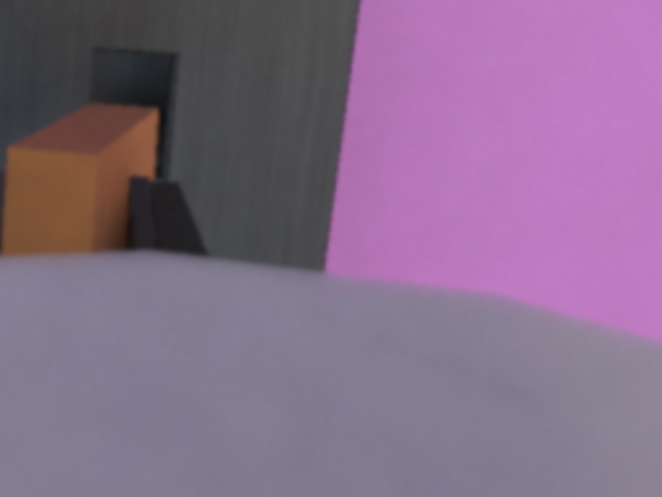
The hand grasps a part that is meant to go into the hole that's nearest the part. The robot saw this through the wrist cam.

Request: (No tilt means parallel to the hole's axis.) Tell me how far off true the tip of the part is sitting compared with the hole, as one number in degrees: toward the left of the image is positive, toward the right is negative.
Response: -7°
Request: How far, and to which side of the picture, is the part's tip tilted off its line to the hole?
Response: 7° to the right
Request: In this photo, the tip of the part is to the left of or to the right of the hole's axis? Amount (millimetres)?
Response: 1 mm left
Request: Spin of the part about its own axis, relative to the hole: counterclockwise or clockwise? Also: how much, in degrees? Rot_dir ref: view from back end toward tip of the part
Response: 2 deg counterclockwise
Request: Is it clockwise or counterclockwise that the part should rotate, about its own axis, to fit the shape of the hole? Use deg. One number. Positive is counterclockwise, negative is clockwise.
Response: -2
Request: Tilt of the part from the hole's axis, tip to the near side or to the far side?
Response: Far side
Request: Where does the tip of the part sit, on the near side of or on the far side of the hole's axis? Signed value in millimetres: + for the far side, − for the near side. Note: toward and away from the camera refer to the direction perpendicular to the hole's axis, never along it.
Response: 0
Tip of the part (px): (120, 169)
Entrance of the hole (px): (129, 117)
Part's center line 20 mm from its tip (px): (90, 196)
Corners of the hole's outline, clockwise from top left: (94, 52), (174, 58), (162, 181), (84, 176)
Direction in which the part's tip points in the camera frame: [0.20, -0.01, 0.98]
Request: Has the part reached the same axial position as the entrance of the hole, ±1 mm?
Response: No
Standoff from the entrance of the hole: 13 mm
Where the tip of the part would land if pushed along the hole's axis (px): (116, 115)
